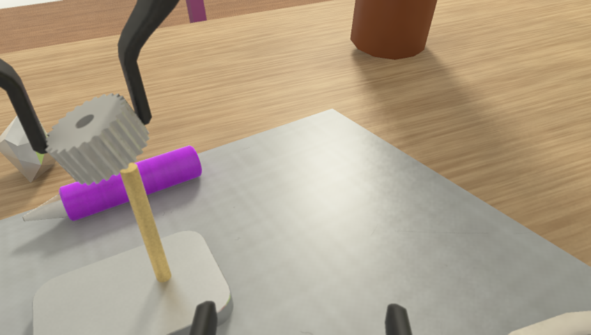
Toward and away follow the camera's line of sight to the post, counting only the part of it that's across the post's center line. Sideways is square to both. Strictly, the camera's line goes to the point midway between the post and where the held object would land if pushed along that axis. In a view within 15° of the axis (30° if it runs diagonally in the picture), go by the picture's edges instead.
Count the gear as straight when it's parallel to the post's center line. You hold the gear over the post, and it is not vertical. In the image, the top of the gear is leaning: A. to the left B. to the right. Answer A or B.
A

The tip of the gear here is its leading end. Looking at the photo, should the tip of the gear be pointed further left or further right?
It should be pointed further left.

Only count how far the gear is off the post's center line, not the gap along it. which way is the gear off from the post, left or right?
left

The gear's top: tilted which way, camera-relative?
Toward the camera.

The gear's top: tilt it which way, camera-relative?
Away from the camera.

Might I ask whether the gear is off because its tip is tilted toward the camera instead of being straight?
No
